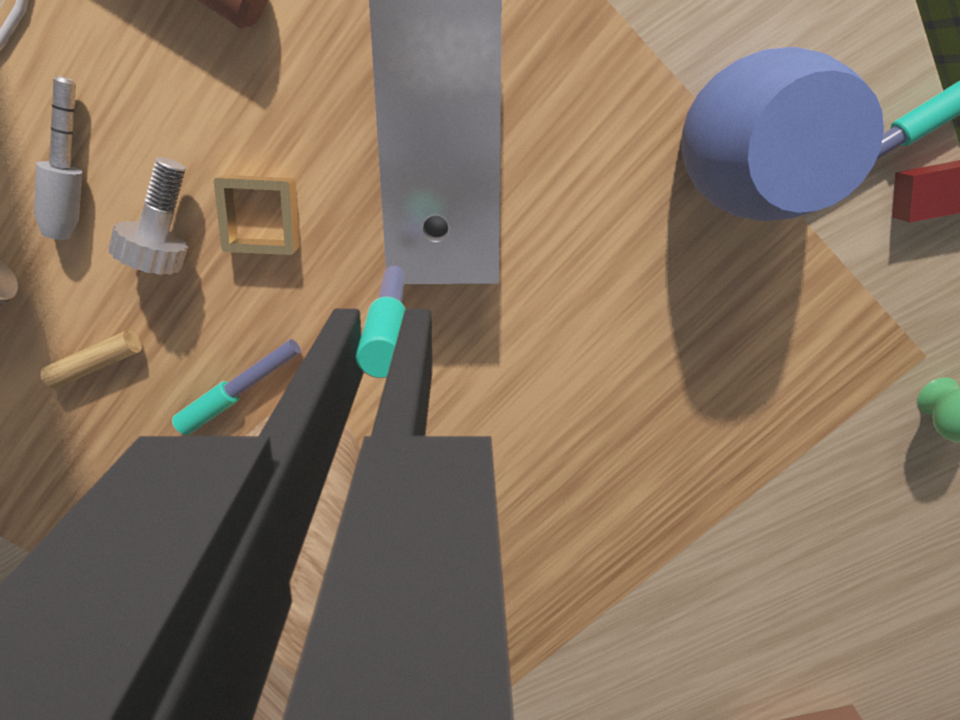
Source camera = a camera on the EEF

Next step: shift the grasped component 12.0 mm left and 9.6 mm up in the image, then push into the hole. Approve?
Not yet. That move goes the wrong way. Swing the grasped component's back end 3° left, pivoting on its leading end. Move the grasped component 12.0 mm right and 9.6 mm up in the image. Then guide it straight in.
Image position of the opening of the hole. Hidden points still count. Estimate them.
(435, 228)
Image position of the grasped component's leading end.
(394, 276)
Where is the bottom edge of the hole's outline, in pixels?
(436, 241)
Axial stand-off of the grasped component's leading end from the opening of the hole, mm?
Hard to tell from nearly end-on: roughly 22 to 45 mm. A side view would help.
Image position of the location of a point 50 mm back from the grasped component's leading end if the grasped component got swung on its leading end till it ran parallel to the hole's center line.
(372, 334)
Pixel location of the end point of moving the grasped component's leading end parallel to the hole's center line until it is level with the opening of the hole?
(401, 256)
